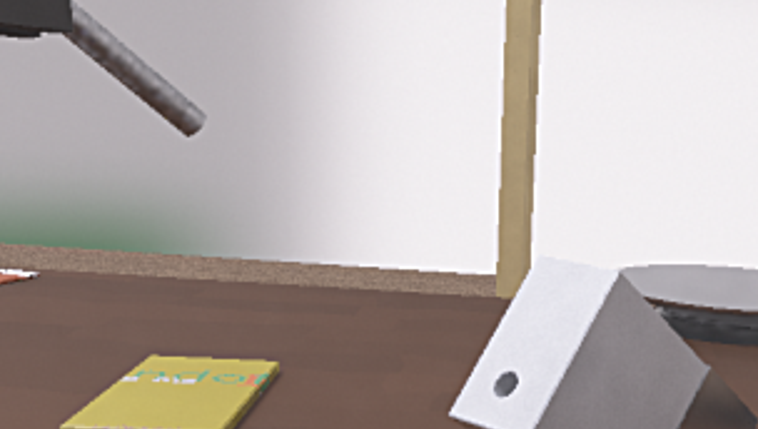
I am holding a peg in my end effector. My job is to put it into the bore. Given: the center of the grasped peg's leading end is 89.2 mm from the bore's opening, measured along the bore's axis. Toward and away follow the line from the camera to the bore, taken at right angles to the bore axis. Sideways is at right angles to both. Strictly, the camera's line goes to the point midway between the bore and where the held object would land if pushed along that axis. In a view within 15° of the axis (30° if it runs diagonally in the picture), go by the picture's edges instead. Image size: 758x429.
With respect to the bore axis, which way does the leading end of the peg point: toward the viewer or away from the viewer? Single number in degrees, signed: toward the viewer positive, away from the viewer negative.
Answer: 0

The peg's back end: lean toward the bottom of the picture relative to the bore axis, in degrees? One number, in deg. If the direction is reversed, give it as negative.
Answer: 0

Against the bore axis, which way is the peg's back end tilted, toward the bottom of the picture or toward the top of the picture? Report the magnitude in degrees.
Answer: 0 deg

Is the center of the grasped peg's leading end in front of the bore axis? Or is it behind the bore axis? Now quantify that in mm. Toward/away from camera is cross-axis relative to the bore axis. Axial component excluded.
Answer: 0.7 mm behind

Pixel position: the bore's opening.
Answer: (505, 384)

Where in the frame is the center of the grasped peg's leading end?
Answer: (195, 124)

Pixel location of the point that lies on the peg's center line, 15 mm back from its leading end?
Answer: (121, 62)

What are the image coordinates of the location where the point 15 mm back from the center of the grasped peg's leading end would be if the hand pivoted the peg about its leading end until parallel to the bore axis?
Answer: (121, 62)

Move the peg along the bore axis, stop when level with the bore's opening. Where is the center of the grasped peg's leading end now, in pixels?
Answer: (503, 382)
